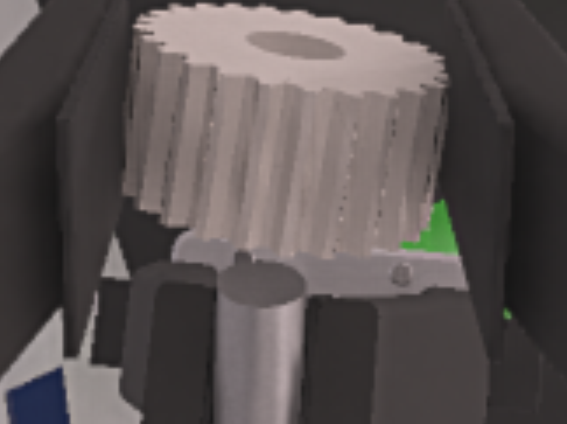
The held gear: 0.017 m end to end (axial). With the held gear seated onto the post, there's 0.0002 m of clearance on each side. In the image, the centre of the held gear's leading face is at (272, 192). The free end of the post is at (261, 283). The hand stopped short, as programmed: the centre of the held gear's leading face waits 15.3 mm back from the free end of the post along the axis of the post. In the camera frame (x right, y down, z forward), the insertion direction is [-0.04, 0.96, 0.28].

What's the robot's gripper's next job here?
Swing the held gear's tail end 6 degrees left and 7 degrees closer to the camera, pivoting on its leading end. Shift the held gear 0.08 cm left and 0.66 cm farther from the camera. Then guide it straight on.
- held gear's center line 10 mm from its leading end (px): (285, 106)
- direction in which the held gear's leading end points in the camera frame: [-0.15, 0.97, 0.16]
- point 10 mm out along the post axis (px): (264, 207)
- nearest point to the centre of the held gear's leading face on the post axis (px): (266, 165)
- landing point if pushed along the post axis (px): (267, 313)
